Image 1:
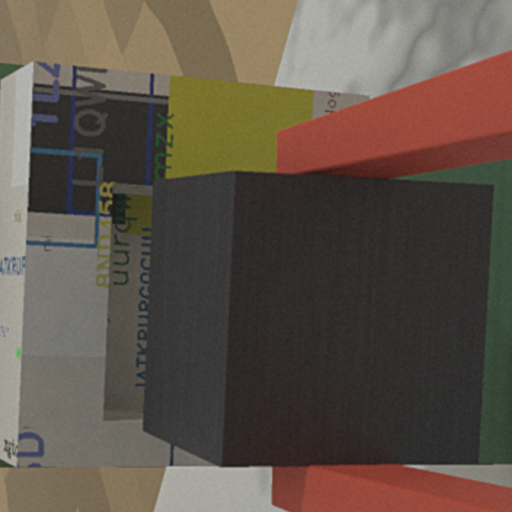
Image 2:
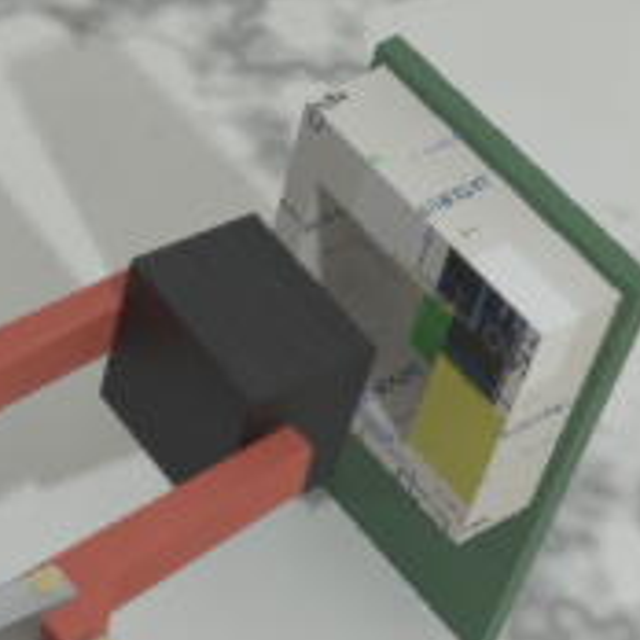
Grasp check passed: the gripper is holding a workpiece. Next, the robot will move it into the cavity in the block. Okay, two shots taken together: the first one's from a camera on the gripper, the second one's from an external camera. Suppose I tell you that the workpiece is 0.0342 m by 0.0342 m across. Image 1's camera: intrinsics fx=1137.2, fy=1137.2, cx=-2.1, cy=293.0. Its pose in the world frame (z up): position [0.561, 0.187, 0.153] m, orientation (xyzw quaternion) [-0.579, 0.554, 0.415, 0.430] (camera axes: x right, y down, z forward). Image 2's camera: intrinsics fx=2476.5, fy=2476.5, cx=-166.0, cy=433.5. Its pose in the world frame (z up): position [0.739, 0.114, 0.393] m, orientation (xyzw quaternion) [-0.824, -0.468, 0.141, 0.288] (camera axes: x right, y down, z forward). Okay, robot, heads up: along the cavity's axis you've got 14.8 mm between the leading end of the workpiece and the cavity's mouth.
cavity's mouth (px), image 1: (215, 306)
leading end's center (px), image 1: (262, 309)
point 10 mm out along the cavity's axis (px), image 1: (247, 308)
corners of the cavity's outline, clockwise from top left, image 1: (112, 183), (321, 198), (312, 422), (102, 421)
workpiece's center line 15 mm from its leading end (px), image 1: (317, 316)
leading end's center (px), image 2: (293, 348)
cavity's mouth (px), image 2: (361, 316)
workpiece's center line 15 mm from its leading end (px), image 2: (221, 377)
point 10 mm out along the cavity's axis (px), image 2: (315, 338)
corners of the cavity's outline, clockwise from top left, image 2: (317, 179), (452, 318), (404, 449), (279, 313)
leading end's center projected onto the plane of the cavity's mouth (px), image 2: (361, 314)
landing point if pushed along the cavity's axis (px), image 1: (213, 306)
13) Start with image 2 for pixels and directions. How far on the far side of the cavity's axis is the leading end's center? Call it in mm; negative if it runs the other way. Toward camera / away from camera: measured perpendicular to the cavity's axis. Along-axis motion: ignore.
0
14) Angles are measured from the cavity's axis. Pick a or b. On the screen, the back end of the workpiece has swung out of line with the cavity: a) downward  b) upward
b
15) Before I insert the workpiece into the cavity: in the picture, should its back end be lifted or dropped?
Dropped
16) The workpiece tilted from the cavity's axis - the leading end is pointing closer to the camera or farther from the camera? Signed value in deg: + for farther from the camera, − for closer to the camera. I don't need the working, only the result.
+1
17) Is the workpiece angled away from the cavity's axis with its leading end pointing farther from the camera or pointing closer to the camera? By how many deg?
1° farther
